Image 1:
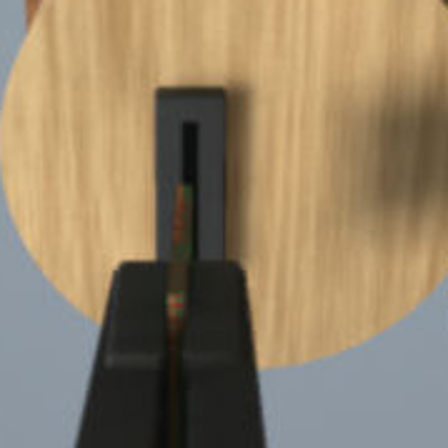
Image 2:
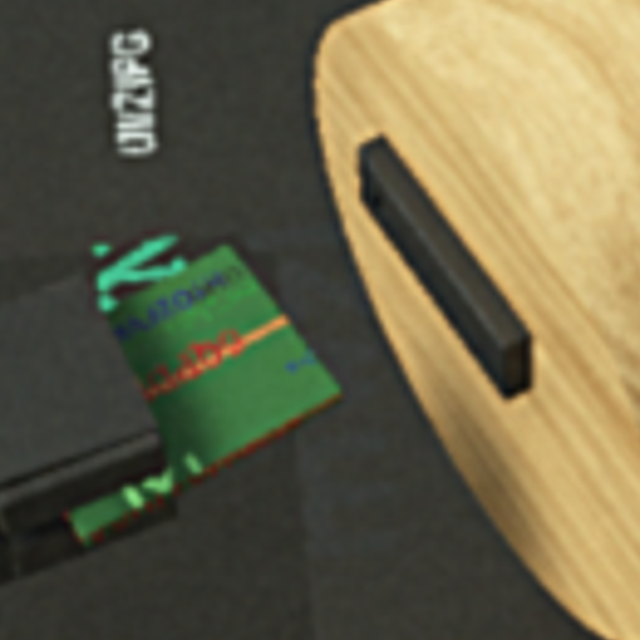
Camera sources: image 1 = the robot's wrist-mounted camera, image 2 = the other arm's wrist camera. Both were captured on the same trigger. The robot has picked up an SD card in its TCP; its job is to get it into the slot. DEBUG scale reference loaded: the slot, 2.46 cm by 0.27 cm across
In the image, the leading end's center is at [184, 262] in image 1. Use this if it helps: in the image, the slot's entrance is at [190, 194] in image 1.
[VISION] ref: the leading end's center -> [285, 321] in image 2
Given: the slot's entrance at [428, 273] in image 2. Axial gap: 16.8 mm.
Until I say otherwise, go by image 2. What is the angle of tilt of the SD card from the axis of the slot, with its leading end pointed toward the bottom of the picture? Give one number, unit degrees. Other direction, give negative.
-3
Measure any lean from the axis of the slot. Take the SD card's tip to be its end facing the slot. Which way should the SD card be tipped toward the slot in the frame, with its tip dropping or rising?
dropping
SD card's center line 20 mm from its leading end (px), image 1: [180, 334]
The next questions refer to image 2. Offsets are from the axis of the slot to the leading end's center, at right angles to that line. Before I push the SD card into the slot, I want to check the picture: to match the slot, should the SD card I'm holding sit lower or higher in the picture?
lower
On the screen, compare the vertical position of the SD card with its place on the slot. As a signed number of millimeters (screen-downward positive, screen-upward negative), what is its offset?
-2 mm
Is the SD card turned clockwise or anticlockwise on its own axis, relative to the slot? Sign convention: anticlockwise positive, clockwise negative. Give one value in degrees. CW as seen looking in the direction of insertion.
0
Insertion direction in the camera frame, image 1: [0.00, -0.27, 0.96]
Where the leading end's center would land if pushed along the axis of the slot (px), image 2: [417, 256]
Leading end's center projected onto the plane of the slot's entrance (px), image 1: [187, 208]
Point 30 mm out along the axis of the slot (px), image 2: [188, 390]
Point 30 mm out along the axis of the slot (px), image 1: [184, 297]
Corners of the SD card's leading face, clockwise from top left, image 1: [176, 184], [191, 184], [192, 338], [177, 338]
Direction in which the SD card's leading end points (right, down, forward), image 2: [0.84, -0.47, 0.29]
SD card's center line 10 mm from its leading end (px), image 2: [207, 364]
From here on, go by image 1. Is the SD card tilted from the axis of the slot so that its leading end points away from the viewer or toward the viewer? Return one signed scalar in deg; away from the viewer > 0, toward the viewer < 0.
3
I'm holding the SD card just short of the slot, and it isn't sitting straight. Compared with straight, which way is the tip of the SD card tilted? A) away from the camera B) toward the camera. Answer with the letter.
A
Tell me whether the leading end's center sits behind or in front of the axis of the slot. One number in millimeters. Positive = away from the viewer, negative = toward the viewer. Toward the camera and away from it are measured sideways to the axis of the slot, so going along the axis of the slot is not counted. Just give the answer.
2
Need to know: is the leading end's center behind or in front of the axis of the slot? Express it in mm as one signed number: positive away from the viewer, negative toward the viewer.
2
